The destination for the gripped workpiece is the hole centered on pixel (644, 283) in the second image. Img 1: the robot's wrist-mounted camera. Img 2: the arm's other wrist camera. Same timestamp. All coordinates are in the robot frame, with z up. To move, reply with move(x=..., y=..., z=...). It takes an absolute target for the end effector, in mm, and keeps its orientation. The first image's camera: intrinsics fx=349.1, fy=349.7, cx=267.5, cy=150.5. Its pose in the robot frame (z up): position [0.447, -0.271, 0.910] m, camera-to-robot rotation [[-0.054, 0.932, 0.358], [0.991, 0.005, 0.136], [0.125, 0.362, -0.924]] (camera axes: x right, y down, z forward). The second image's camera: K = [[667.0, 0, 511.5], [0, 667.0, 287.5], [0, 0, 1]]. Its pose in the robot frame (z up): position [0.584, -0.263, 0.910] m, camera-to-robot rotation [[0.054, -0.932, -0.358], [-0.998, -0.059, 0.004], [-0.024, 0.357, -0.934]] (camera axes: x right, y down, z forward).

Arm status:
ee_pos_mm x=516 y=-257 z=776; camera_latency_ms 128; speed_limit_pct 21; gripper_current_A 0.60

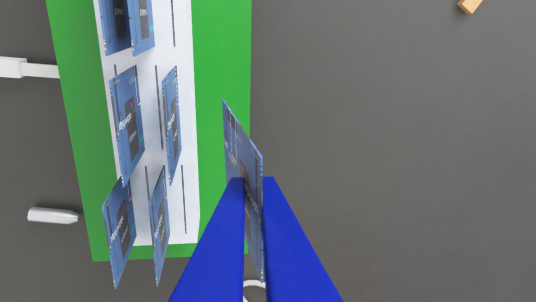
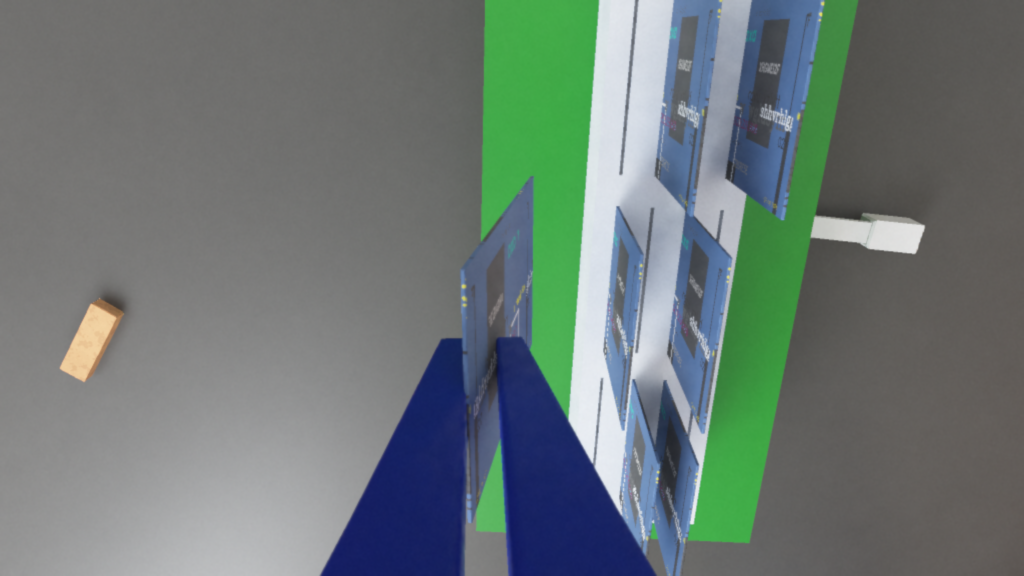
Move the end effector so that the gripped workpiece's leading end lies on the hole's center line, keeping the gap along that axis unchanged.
move(x=503, y=-297, z=776)
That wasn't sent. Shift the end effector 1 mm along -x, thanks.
move(x=515, y=-257, z=776)
